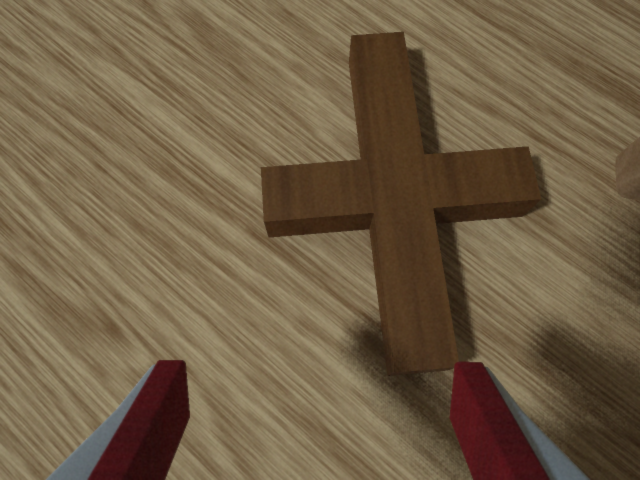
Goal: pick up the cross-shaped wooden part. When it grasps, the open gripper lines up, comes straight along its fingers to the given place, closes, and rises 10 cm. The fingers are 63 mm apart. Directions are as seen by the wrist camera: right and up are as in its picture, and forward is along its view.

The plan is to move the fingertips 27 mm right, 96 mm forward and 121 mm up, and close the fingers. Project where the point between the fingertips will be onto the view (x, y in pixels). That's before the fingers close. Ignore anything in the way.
[382, 41]

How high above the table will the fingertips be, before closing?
31 mm

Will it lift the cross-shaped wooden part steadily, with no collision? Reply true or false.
false

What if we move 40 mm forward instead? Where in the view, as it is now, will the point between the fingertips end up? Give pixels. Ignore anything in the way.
[319, 352]

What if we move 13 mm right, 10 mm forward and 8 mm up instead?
[369, 347]

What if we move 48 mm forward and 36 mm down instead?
[319, 455]
